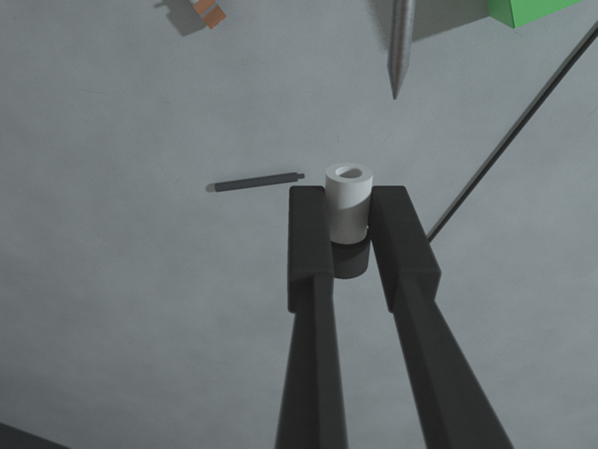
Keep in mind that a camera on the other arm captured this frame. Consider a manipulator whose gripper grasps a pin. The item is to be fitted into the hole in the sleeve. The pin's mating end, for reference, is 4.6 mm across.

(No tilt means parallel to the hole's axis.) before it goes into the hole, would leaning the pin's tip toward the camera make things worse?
yes
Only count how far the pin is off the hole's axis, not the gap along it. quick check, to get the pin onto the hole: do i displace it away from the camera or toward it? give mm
away from the camera, 8 mm
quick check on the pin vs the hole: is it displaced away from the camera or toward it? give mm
toward the camera, 8 mm
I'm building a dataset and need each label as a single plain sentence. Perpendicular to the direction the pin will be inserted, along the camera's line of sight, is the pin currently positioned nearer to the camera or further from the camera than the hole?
It is positioned nearer to the camera.
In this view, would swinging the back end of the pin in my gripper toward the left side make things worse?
Yes
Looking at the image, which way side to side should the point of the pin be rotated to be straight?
Left
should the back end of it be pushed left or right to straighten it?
right
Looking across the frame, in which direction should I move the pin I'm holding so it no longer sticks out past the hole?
To the left.
